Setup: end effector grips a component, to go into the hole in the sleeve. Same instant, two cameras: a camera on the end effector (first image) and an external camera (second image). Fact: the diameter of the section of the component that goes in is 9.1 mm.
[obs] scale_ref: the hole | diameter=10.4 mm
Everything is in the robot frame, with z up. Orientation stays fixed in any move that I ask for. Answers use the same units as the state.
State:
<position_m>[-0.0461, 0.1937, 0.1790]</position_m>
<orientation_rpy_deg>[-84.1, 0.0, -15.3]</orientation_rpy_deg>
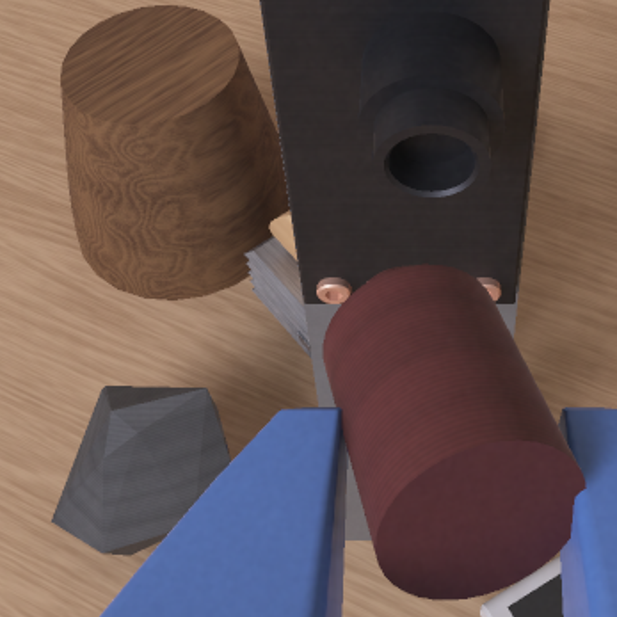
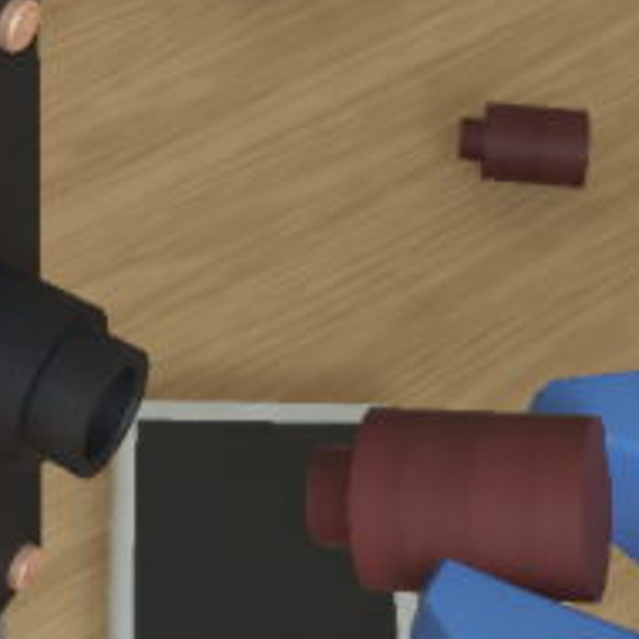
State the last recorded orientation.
[-84.1, 0.0, -15.3]
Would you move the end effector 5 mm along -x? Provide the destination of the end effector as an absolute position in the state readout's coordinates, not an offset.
[-0.0511, 0.1937, 0.1790]
